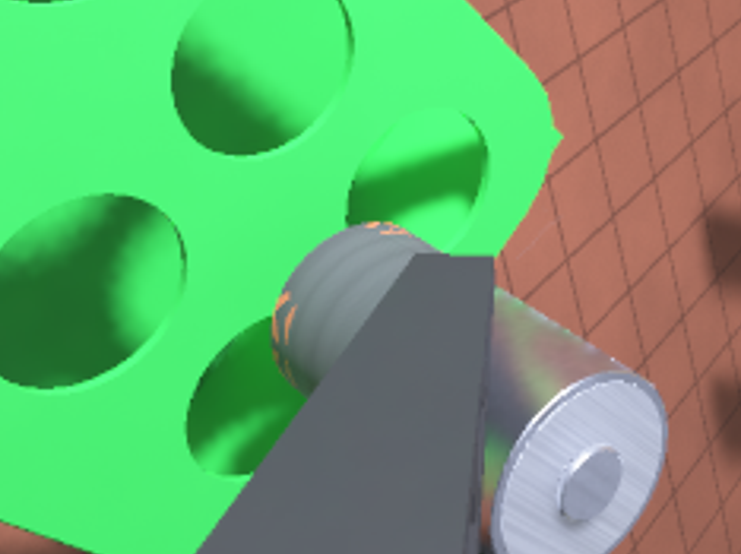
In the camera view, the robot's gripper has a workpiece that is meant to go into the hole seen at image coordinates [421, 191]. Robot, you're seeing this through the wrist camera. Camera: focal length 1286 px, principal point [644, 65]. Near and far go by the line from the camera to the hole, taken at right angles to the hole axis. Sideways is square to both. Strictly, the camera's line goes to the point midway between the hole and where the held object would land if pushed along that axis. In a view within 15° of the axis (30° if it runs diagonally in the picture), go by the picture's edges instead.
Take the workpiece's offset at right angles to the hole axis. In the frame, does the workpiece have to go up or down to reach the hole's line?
It has to go up in the frame.
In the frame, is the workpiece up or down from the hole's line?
It's down from the line in the frame.
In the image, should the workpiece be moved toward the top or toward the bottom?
Top
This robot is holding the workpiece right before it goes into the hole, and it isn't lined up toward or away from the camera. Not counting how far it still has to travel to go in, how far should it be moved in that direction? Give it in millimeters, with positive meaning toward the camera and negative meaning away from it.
-8.9 mm
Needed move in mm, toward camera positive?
-8.9 mm
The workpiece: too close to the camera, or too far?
Too close
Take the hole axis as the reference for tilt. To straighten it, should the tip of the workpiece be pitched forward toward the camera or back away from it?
The tip should be pitched forward toward the camera.
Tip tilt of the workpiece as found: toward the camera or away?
As found, the tip is tilted 4° away from the camera.
